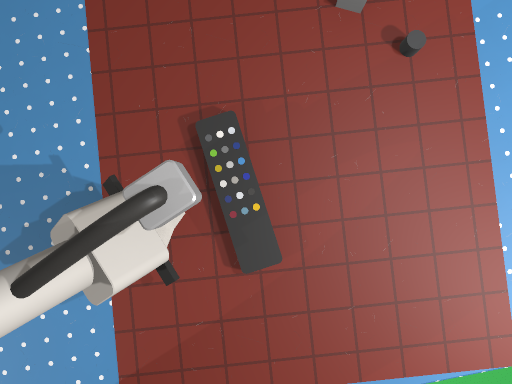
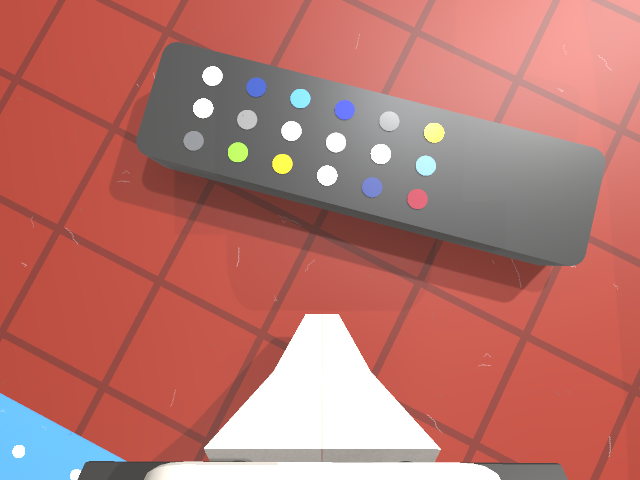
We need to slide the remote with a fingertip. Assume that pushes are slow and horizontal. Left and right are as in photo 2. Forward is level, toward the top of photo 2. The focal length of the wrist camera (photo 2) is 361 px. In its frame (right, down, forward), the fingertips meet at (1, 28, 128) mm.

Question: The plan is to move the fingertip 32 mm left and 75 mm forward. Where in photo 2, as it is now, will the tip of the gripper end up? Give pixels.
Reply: (236, 114)

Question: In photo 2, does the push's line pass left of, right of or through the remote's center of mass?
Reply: Left of it

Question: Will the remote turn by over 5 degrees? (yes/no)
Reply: yes

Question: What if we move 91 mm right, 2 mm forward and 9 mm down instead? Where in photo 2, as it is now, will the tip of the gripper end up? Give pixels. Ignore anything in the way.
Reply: (563, 310)

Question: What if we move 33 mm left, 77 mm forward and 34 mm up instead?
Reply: (201, 53)

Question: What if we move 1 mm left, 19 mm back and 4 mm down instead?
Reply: (319, 370)
